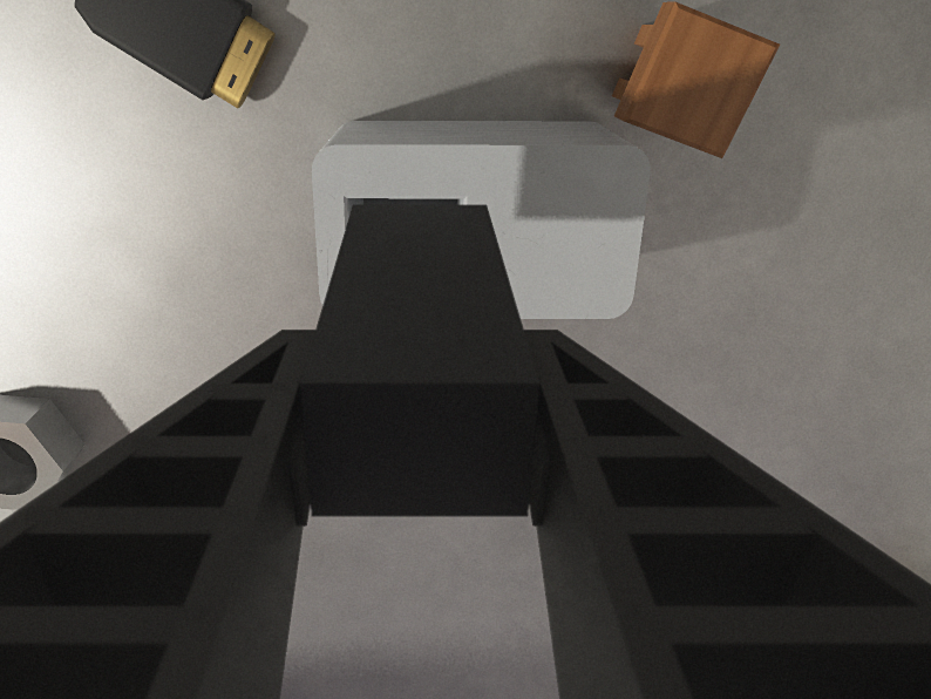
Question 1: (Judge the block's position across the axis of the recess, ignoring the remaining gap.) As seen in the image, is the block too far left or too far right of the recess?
Too far right
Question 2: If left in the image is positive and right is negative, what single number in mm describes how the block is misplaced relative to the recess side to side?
-3.6 mm
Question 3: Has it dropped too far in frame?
No
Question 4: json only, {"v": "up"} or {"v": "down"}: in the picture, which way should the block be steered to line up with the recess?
{"v": "down"}
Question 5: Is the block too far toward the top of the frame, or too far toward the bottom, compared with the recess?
Too far toward the top
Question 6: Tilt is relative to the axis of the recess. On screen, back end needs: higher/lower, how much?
Higher, 2°
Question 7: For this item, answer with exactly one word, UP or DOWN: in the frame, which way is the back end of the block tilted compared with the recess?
DOWN
